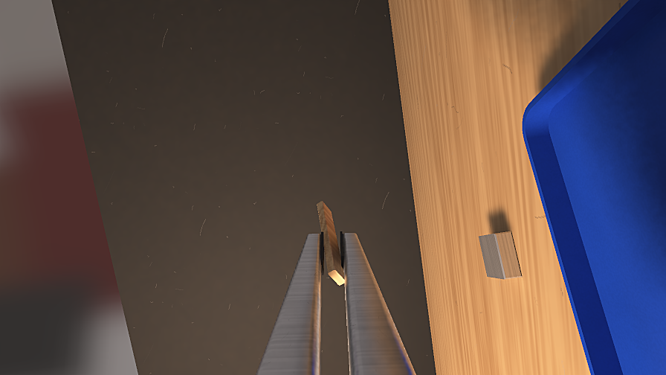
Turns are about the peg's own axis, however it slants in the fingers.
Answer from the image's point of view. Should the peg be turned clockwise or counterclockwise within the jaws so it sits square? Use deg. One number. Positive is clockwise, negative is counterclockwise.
31

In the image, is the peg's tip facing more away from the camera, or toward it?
Away

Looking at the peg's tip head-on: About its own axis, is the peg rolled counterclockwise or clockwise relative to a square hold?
Clockwise

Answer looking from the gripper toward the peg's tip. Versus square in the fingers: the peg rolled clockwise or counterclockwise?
Counterclockwise
